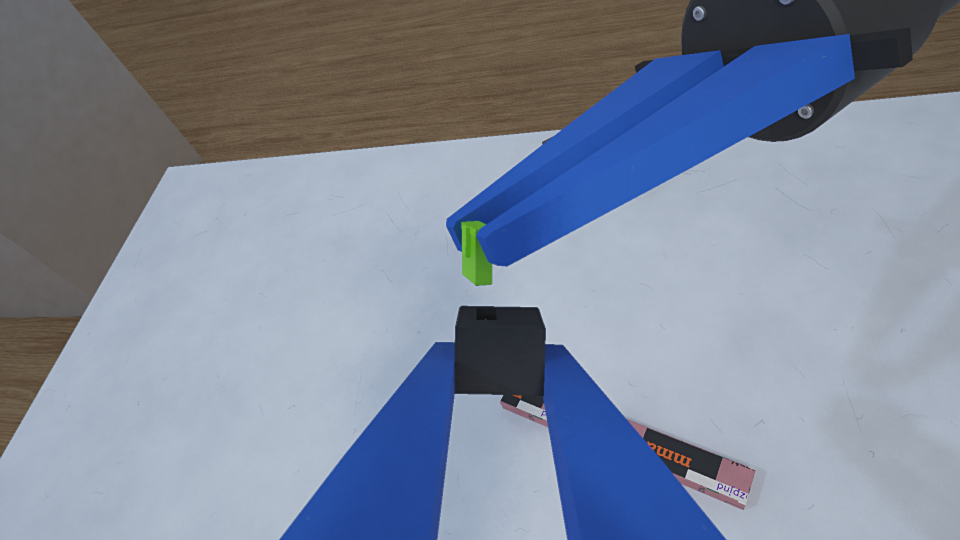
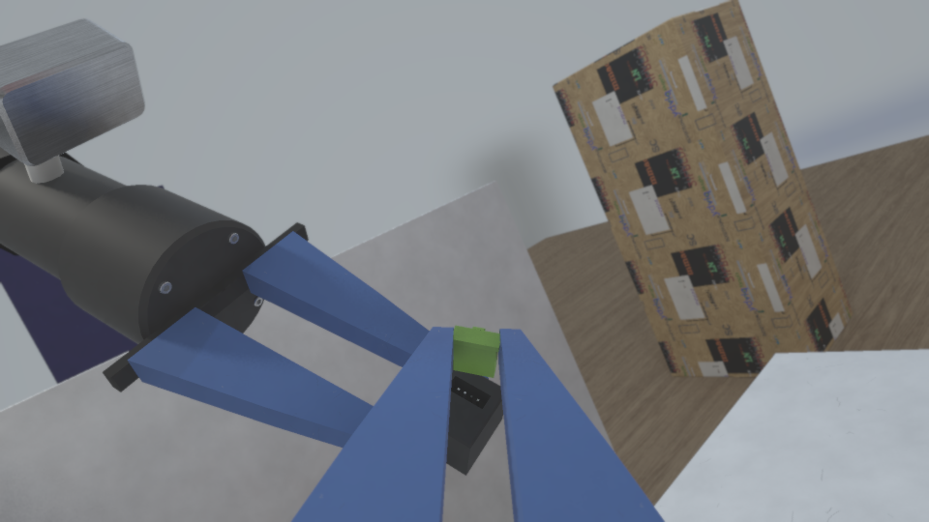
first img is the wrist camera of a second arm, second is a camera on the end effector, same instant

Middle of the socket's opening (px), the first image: (486, 313)
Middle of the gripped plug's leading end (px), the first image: (476, 280)
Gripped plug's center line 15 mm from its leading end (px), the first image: (477, 228)
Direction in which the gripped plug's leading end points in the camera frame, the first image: [-0.01, 0.97, 0.23]
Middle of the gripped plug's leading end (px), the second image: (475, 368)
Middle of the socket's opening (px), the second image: (468, 392)
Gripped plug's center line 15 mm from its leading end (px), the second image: (476, 338)
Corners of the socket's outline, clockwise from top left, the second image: (455, 375), (491, 395), (482, 409), (446, 388)
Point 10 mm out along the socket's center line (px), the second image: (470, 375)
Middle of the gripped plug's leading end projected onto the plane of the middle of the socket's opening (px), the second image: (472, 385)
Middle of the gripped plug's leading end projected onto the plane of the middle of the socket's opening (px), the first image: (476, 313)
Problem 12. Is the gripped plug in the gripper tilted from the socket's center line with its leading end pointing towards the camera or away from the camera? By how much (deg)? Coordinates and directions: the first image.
Away, 3.3°
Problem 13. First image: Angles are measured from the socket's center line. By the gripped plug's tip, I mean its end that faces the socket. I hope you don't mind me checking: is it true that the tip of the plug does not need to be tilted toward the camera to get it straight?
No
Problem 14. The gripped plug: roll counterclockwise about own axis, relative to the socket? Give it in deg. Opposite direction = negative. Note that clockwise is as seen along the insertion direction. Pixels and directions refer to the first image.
18.8
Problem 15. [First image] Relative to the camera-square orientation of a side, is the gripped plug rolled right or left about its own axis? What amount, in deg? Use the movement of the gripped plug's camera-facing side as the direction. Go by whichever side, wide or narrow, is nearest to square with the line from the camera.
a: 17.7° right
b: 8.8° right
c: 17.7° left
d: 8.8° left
a
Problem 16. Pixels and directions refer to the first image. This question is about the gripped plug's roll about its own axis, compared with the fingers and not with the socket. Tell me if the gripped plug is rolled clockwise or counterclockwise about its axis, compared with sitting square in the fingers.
Clockwise
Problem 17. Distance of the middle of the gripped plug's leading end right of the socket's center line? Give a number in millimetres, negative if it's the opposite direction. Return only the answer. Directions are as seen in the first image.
-3
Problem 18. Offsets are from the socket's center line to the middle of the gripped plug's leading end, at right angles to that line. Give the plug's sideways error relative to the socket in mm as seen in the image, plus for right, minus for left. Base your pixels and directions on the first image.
-3 mm
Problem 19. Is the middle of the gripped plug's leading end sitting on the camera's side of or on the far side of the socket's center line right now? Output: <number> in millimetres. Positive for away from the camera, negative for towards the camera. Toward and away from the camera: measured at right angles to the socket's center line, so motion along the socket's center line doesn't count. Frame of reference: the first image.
0
